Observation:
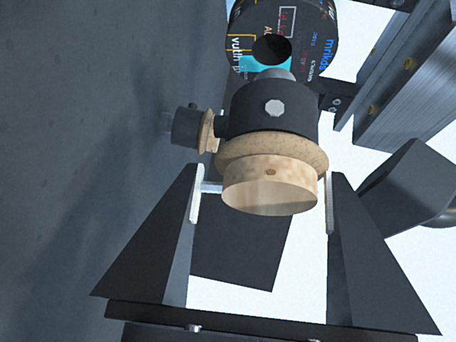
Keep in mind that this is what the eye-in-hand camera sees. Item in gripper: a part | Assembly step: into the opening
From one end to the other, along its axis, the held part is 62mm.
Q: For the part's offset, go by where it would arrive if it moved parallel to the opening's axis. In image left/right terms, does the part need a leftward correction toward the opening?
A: Yes

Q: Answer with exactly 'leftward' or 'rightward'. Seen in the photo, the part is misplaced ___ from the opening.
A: rightward

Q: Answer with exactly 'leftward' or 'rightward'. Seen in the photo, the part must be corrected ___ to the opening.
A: leftward
